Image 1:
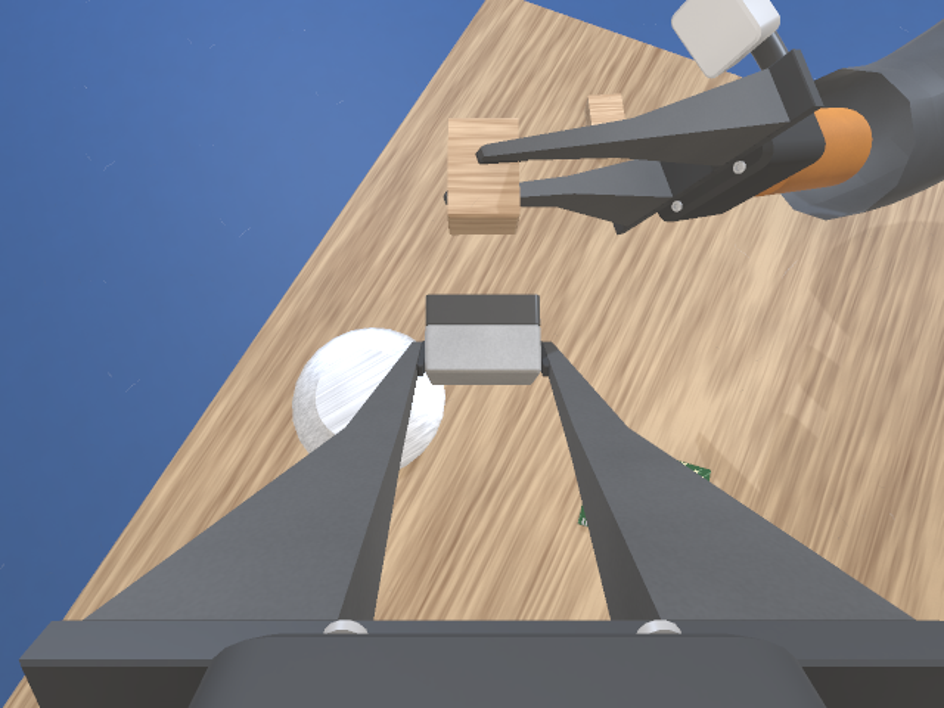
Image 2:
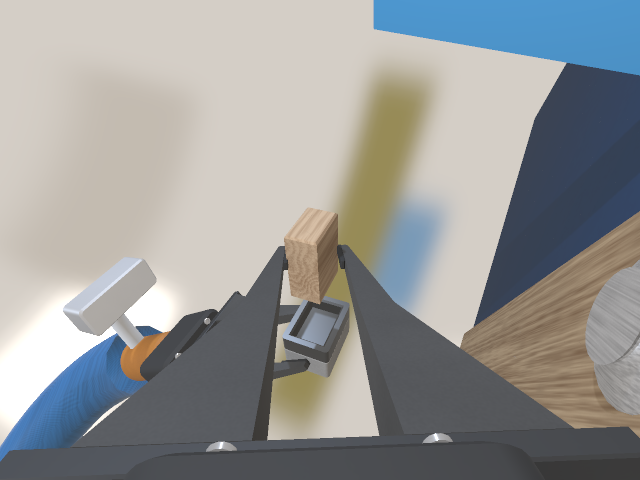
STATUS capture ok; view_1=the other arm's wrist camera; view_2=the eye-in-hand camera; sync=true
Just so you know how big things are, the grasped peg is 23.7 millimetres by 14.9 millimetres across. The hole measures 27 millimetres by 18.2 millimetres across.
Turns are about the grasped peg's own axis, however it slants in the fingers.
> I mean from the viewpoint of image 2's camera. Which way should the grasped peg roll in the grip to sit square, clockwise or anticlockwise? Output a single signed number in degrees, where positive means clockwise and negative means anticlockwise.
-25
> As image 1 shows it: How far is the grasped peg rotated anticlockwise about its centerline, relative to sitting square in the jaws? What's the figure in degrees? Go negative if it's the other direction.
+25
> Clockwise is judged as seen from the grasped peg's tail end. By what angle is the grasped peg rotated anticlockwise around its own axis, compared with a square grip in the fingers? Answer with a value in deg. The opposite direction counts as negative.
-25
